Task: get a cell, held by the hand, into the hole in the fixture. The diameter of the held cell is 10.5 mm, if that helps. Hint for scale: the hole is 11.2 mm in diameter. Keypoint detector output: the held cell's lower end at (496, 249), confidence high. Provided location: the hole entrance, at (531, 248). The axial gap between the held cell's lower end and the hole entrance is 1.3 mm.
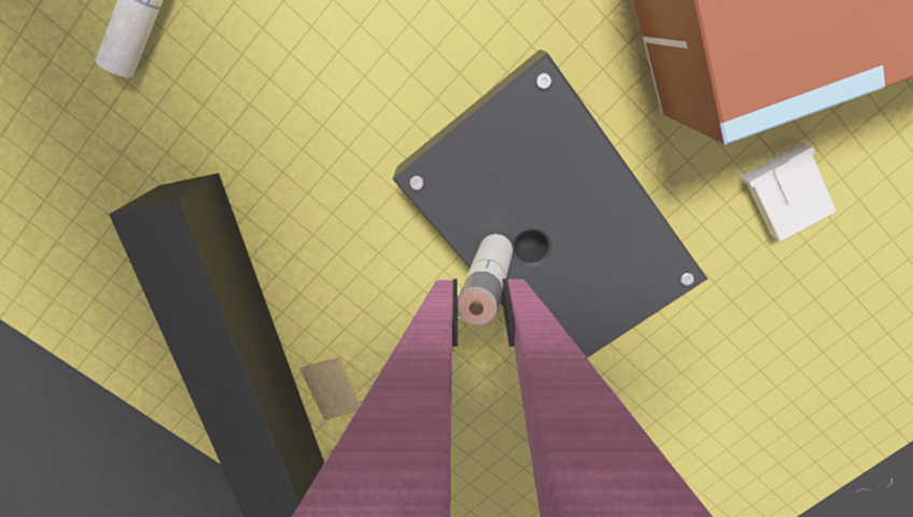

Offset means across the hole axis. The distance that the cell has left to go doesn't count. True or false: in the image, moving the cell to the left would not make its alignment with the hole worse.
False

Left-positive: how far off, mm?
11.1 mm

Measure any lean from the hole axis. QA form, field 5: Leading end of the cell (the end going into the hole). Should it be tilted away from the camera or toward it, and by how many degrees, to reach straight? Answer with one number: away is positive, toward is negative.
-4.5°

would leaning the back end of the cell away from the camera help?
yes
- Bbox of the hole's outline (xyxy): [514, 231, 549, 264]
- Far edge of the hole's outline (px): (535, 263)
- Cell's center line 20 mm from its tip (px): (488, 272)
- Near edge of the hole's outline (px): (528, 232)
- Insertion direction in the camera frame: [0.00, -0.38, 0.93]
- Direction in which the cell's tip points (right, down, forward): [0.17, -0.34, 0.92]
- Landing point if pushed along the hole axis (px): (495, 248)
